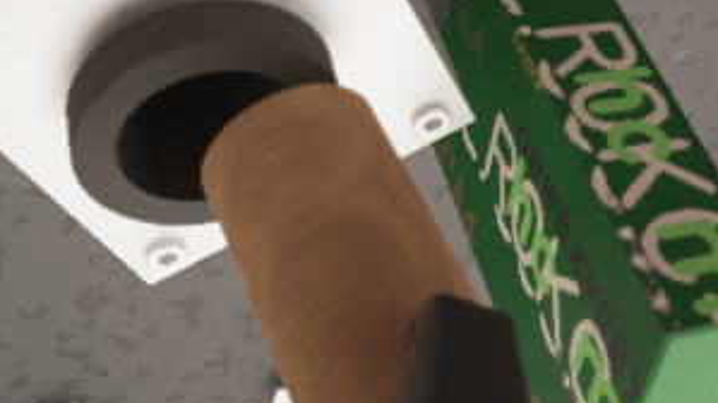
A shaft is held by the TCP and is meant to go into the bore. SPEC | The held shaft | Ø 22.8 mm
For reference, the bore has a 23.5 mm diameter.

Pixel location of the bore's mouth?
(213, 138)
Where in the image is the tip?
(291, 149)
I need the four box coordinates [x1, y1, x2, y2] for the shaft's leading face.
[201, 83, 374, 212]
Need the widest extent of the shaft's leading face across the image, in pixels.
187 px
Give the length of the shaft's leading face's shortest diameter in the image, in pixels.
109 px
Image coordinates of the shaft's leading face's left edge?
(202, 185)
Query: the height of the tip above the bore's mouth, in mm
4.5 mm
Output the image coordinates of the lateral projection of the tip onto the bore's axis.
(218, 165)
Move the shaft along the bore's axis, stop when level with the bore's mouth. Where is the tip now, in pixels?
(284, 124)
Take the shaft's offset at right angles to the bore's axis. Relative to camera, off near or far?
Far
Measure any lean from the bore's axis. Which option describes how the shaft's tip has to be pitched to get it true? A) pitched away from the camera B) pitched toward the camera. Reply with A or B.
A
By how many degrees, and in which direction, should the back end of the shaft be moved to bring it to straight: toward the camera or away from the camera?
3°, toward the camera
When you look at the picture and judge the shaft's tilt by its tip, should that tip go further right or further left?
The tip should go further right.
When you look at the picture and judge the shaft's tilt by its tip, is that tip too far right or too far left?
The tip is too far left.
